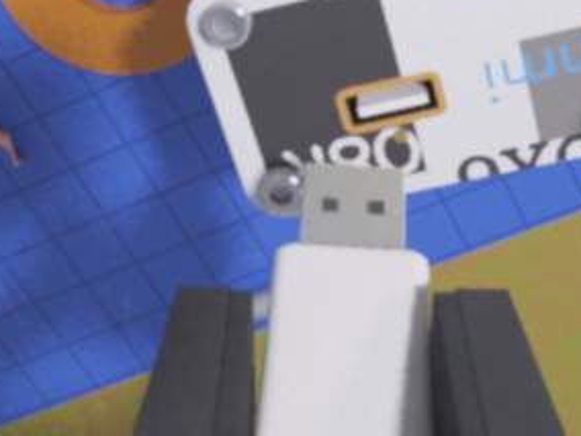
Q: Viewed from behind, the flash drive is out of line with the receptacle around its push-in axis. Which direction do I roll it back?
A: Counterclockwise
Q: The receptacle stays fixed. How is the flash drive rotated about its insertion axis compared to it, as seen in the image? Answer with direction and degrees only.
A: clockwise 16 degrees
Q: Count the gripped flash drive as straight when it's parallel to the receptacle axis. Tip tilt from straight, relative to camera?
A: 21° toward the camera.
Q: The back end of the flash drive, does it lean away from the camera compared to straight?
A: Yes
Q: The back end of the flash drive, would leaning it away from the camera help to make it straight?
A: No
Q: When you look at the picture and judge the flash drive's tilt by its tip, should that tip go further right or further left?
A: The tip should go further left.
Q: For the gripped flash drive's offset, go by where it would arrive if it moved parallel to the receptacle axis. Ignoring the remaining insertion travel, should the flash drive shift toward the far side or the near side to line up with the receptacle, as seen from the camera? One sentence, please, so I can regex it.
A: It should shift toward the near side.
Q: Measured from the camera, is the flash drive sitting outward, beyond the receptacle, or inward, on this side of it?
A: Outward
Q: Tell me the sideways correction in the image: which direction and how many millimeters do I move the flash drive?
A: Right, 5.4 mm
